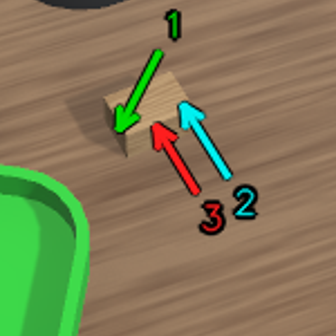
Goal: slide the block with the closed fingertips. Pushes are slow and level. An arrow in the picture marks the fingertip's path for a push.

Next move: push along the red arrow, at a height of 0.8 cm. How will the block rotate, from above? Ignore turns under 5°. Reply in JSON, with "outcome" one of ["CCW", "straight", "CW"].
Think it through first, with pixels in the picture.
The push goes from [195, 191] to [156, 127].
In the picture, it goes mostly up.
The center of mass is at [149, 114].
The push's line passes through the center of mass.
Pushing up, through the center of mass, slides it with almost no turn.
Answer: {"outcome": "straight"}
